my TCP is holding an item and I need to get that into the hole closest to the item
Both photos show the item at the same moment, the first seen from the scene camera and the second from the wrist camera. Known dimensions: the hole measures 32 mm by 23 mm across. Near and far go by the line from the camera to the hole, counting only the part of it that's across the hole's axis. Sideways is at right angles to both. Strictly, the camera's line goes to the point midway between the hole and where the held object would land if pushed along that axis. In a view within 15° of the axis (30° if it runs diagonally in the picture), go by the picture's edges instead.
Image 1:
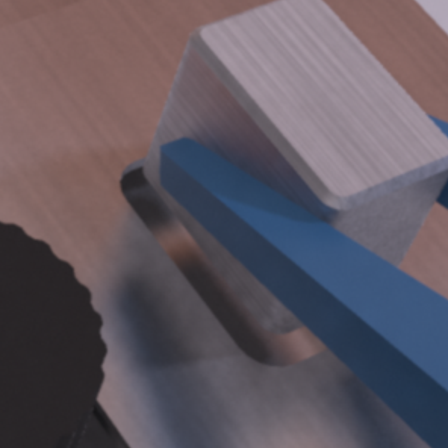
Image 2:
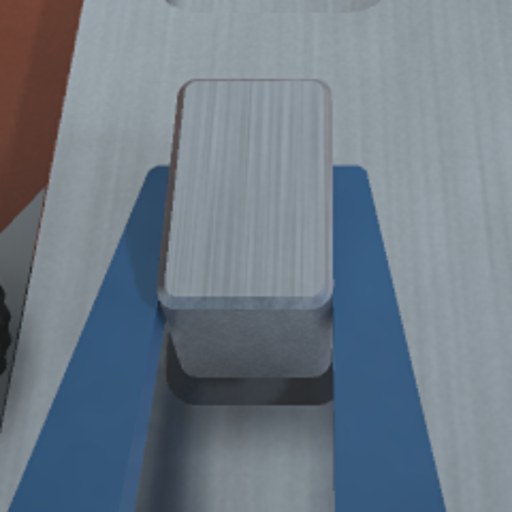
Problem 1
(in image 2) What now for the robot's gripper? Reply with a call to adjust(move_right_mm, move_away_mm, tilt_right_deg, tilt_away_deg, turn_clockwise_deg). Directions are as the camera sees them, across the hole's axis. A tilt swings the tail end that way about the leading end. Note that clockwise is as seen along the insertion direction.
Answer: adjust(0.1, -0.1, 0, 0, 0)
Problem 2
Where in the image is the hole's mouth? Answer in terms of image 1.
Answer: (259, 239)
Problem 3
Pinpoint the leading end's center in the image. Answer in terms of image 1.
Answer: (262, 228)
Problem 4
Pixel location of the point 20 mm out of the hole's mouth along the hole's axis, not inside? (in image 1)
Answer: (309, 128)
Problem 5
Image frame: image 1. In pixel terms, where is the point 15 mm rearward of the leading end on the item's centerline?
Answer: (299, 145)
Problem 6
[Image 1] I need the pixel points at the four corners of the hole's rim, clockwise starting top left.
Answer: (105, 172), (256, 115), (418, 308), (262, 378)
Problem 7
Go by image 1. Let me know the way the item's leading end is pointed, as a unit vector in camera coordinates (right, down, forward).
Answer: [-0.14, 0.64, 0.75]
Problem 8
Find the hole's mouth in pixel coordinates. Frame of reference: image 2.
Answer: (262, 273)
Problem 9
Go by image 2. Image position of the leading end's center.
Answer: (260, 266)
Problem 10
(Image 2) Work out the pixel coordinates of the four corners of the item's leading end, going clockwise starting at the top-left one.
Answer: (203, 174), (324, 174), (324, 371), (187, 371)
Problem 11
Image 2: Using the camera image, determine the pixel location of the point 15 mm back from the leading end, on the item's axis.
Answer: (254, 216)
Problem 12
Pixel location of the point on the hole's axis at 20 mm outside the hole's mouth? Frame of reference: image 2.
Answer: (253, 206)
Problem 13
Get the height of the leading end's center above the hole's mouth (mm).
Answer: 2.0
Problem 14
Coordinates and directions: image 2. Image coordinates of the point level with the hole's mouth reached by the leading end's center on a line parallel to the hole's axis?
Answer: (260, 272)
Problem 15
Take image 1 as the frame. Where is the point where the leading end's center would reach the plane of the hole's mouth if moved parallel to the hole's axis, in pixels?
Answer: (257, 238)
